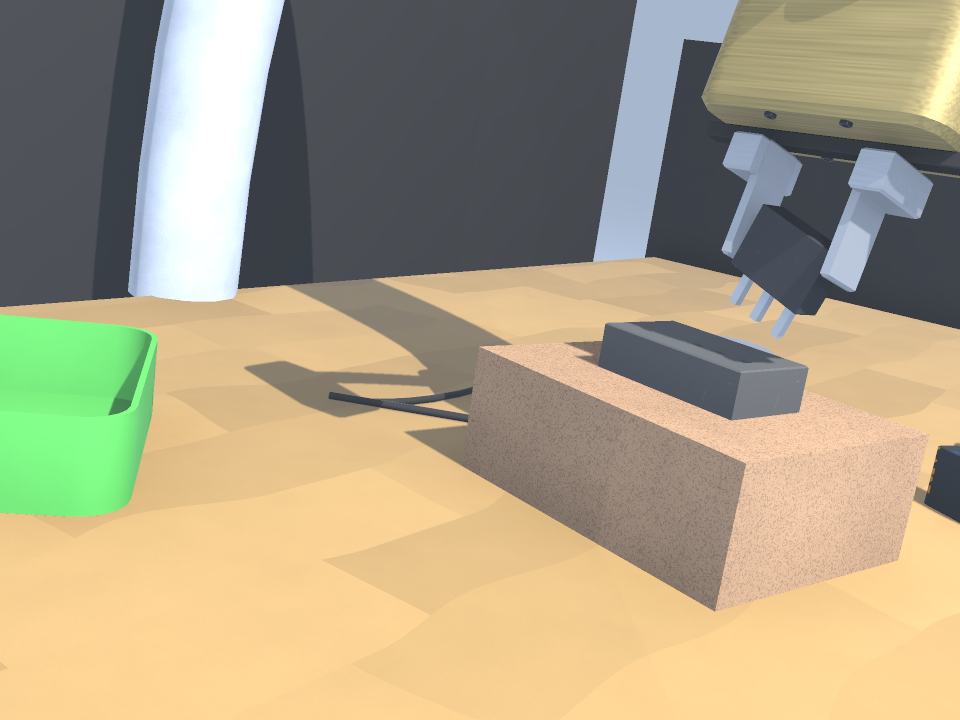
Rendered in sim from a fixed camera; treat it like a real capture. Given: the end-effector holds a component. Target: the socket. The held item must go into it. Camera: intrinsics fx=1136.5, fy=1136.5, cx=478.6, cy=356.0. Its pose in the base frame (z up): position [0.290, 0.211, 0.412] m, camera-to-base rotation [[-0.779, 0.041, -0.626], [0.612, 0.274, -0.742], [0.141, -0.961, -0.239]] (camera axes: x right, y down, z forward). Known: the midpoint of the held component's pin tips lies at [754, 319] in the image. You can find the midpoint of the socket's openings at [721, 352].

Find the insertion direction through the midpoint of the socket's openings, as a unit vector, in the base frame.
[0.00, 0.00, -1.00]

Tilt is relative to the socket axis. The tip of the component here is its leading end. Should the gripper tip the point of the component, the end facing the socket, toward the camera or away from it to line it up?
Toward the camera

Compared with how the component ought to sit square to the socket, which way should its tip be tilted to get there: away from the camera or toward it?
Toward it

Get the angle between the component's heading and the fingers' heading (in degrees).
25.2°

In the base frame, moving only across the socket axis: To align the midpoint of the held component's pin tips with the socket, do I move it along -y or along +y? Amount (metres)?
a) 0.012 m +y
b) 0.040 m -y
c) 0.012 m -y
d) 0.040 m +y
c

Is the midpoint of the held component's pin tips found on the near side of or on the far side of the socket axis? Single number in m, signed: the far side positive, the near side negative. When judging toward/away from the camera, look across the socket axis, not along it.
-0.007

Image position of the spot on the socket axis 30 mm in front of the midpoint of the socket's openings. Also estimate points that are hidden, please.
[736, 280]

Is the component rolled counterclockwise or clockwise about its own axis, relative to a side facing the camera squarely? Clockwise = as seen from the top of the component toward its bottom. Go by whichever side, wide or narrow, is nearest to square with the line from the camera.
Clockwise

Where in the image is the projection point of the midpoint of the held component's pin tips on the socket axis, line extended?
[730, 311]

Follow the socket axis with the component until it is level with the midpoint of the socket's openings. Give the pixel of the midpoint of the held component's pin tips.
[746, 360]

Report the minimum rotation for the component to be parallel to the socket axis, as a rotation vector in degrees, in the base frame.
[19, 3, 0]

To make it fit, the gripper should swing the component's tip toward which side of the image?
Right

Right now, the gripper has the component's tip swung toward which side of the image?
Left

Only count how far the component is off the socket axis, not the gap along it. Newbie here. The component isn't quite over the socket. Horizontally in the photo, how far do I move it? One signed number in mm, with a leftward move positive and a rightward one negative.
+10 mm

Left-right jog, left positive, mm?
10 mm
